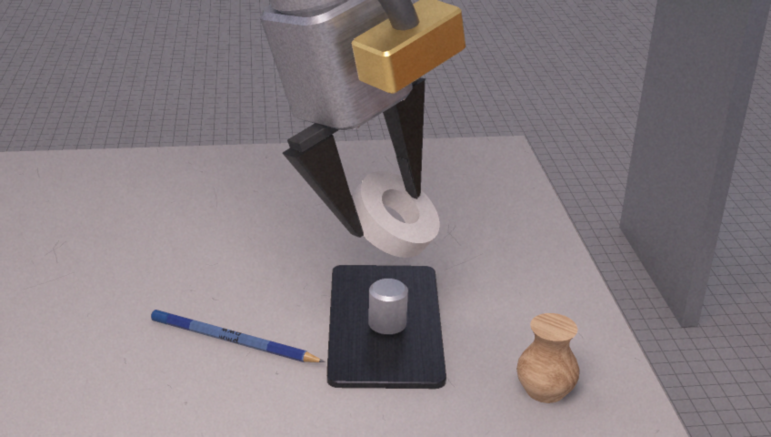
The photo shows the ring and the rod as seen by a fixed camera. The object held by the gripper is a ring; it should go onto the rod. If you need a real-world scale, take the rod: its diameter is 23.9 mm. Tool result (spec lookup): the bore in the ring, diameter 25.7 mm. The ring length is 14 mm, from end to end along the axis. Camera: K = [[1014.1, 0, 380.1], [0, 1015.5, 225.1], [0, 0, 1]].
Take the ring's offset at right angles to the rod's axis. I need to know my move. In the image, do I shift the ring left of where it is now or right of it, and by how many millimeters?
Right of it, 1.5 mm
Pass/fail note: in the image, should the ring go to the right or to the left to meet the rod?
To the right
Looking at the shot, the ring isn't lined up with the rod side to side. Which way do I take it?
Right
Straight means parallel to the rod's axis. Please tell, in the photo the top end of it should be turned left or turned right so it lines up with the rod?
left
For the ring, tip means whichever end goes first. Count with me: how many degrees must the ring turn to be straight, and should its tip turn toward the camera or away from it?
13 degrees, toward the camera.
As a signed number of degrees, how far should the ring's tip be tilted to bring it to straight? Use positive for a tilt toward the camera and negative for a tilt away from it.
+13°
